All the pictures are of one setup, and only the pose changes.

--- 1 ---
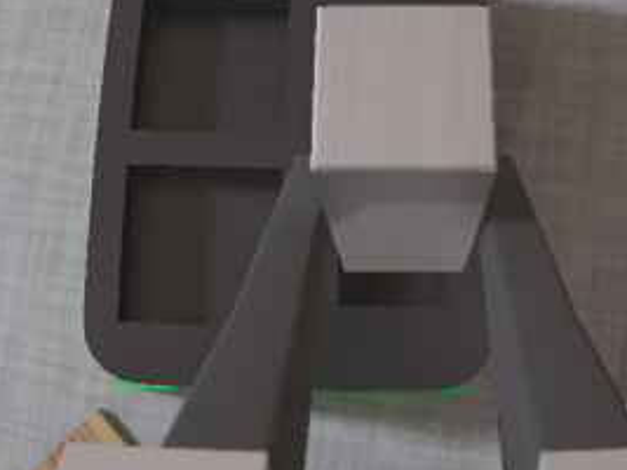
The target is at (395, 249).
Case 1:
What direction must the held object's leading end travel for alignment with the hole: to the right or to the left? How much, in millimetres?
Right, 1.2 mm
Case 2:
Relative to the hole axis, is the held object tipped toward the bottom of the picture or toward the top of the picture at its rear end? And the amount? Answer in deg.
Up, 3 degrees
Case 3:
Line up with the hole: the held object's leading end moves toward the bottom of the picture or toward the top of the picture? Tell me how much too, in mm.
Down, 2.5 mm
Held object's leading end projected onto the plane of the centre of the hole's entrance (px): (389, 237)
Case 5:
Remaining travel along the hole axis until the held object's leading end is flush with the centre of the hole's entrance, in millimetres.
Unclear from nearly end-on: about 16 to 35 mm. A look from the side would settle it.

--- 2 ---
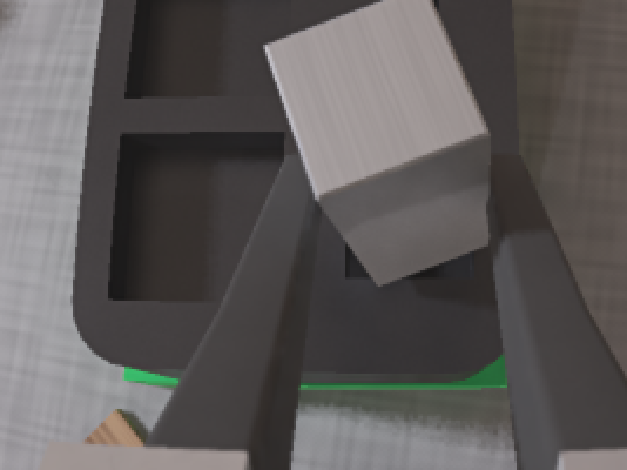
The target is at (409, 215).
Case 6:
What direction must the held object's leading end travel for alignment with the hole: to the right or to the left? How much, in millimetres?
Left, 0.6 mm
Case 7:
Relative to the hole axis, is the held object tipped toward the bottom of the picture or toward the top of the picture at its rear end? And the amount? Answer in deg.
0 degrees
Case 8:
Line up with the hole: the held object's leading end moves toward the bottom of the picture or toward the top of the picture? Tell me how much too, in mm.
Up, 0.6 mm
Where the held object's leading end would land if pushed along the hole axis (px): (413, 218)
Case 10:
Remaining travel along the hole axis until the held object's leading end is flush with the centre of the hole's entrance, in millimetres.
Unclear from nearly end-on: about 0 to 14 mm. A look from the side would settle it.

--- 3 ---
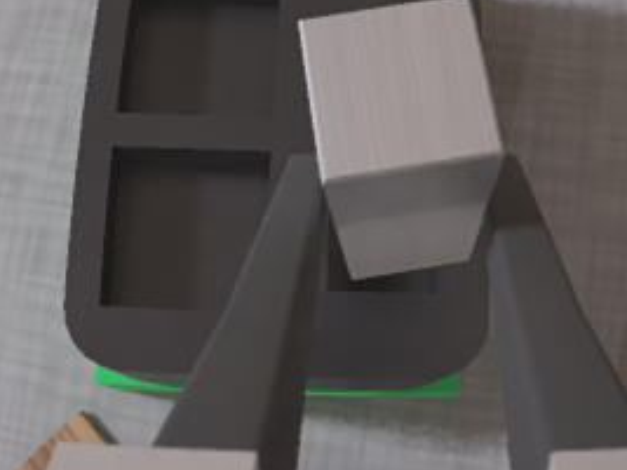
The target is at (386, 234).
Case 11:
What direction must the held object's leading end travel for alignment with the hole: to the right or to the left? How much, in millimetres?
Left, 0.4 mm
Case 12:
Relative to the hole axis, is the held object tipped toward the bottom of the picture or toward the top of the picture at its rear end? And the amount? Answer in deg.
0 degrees
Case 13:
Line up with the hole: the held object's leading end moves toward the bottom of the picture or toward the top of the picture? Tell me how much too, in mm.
Up, 0.7 mm
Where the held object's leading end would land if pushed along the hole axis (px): (388, 237)
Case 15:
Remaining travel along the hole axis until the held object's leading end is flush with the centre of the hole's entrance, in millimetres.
Unclear from nearly end-on: about 11 to 29 mm. A look from the side would settle it.

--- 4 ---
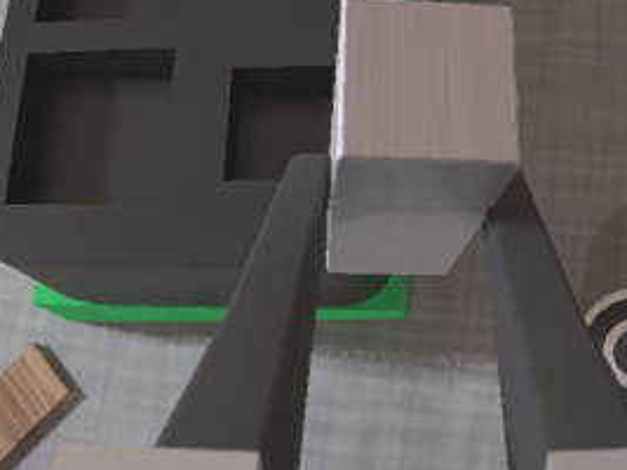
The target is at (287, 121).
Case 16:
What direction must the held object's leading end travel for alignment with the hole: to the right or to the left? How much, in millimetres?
Left, 13.8 mm
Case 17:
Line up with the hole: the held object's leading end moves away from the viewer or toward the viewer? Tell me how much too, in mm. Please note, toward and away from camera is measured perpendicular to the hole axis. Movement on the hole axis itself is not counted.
Away, 23.7 mm
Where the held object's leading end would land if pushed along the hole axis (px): (386, 222)
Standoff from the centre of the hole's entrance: 3.1 mm

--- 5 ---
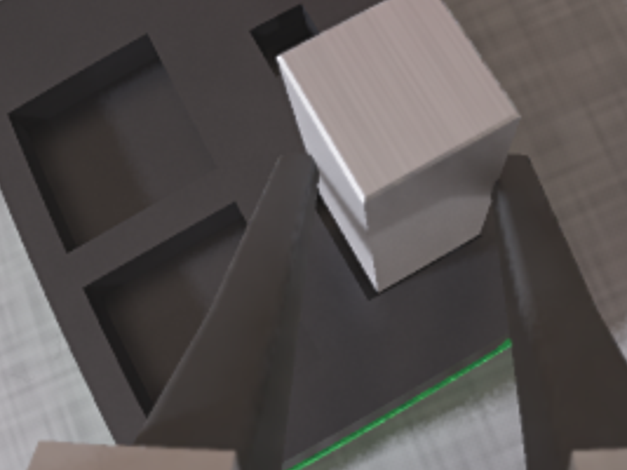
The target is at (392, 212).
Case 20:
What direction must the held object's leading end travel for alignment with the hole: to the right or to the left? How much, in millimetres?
Left, 1.2 mm
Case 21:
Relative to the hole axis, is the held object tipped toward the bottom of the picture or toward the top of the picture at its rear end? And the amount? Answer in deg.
0 degrees
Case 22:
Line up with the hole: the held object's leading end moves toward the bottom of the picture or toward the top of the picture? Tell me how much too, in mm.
Up, 0.4 mm
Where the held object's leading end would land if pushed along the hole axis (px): (399, 214)
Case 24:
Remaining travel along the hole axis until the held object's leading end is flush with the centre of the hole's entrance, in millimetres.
Unclear from nearly end-on: about 0 to 10 mm. A look from the side would settle it.

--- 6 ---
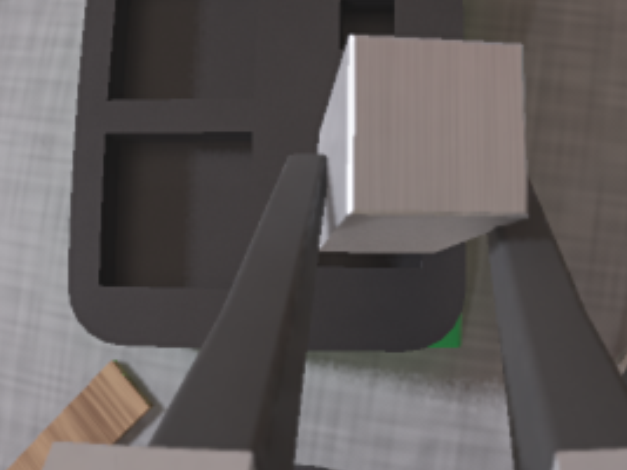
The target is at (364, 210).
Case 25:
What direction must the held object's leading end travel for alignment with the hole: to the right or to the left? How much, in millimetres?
Left, 3.0 mm
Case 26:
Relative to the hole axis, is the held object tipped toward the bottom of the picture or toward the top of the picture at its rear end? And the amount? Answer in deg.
0 degrees
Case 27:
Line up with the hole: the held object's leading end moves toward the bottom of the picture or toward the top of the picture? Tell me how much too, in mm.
Down, 0.3 mm
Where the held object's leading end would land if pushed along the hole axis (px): (379, 208)
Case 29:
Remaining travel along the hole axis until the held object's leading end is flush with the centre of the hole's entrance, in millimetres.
Unclear from nearly end-on: about 15 to 34 mm. A look from the side would settle it.

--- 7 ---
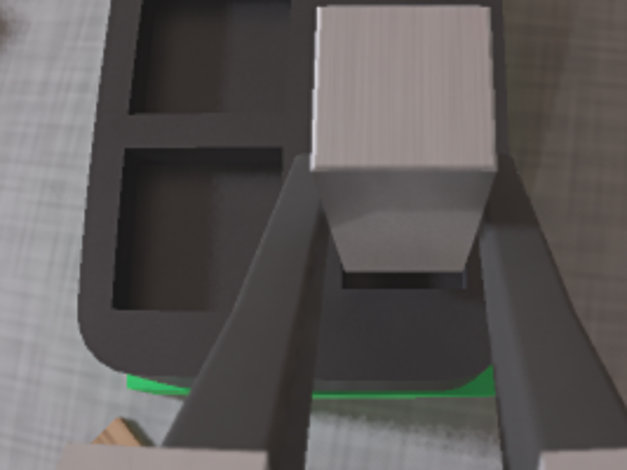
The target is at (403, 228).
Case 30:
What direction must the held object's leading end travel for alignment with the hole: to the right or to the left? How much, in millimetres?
0.0 mm
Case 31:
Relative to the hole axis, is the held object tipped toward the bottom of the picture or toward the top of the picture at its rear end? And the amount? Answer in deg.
0 degrees
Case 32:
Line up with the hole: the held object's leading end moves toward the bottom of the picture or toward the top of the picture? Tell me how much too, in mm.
0.0 mm
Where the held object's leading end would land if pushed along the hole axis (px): (403, 228)
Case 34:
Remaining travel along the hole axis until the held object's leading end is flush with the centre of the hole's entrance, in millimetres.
Unclear from nearly end-on: about 3 to 21 mm. A look from the side would settle it.

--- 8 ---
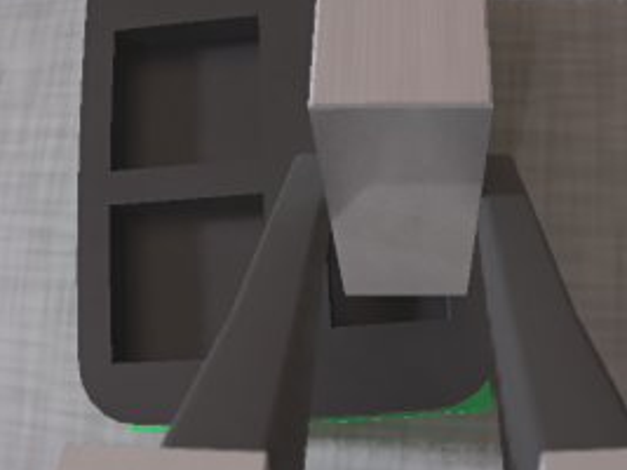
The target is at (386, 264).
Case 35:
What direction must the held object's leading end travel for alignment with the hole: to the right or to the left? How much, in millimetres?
Left, 3.7 mm
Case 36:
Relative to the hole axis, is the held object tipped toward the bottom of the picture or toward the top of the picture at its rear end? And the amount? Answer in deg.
Up, 13 degrees
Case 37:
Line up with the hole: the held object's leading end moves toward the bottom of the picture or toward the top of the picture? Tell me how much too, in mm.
Down, 0.8 mm
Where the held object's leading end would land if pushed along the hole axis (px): (405, 260)
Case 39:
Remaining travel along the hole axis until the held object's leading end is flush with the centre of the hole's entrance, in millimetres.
Unclear from nearly end-on: about 11 to 29 mm. A look from the side would settle it.
